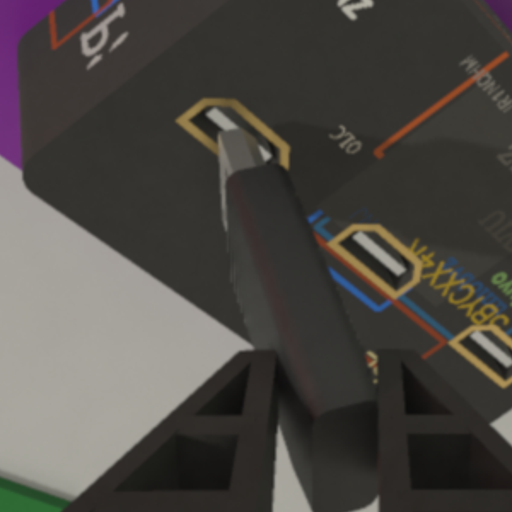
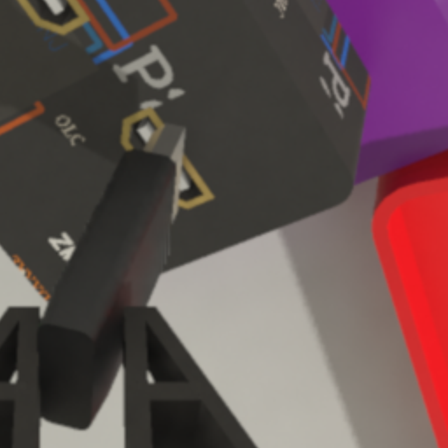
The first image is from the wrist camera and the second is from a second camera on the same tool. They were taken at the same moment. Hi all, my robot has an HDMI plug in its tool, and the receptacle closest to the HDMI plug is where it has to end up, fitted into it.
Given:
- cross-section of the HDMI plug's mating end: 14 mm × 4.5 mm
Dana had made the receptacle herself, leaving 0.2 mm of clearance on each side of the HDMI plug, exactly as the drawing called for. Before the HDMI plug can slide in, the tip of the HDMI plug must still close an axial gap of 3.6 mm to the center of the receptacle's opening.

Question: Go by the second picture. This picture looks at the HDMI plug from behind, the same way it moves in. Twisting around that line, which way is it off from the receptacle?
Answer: Clockwise.
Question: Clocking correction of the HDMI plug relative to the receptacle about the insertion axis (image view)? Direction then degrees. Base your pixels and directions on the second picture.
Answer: CCW 37 deg
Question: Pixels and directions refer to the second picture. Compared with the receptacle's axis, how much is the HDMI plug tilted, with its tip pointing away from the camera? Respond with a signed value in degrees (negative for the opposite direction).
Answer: -1
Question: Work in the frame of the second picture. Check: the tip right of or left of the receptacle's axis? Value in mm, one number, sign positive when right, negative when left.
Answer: 0.6
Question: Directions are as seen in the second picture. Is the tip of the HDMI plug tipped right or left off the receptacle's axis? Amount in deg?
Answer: 3° right
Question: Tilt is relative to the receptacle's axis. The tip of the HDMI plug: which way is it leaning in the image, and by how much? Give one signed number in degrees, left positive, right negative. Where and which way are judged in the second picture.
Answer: -3°
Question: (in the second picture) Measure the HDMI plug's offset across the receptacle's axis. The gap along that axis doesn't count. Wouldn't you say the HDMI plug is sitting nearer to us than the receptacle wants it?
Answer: Yes
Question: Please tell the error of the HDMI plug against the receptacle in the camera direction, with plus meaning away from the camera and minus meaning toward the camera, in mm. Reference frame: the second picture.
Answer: -2.2 mm
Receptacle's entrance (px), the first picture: (240, 139)
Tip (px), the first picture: (238, 172)
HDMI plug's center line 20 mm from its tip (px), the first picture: (281, 289)
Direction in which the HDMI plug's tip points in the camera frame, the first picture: [-0.31, -0.52, 0.80]
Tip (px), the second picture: (165, 166)
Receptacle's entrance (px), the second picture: (162, 162)
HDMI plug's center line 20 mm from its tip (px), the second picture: (123, 256)
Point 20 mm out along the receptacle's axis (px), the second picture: (129, 250)
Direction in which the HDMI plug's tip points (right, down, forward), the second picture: [0.31, -0.66, 0.68]
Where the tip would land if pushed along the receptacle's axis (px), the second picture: (170, 151)
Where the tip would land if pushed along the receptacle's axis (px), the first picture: (233, 153)
